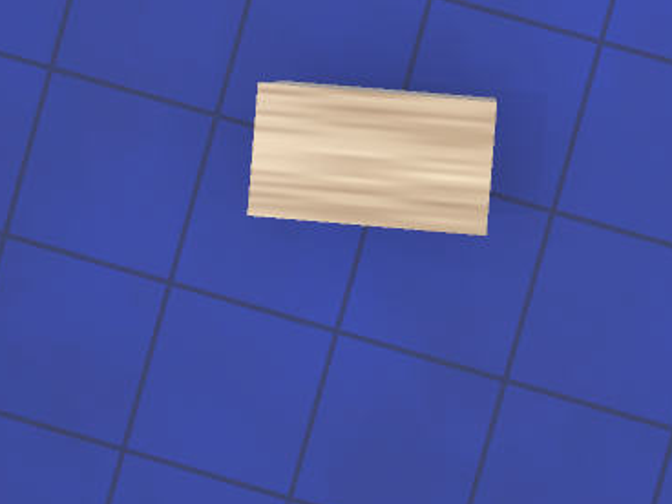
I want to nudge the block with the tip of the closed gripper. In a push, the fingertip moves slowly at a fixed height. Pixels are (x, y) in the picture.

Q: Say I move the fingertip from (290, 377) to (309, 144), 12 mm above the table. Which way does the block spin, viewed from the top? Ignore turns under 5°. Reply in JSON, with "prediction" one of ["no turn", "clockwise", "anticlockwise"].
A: {"prediction": "clockwise"}
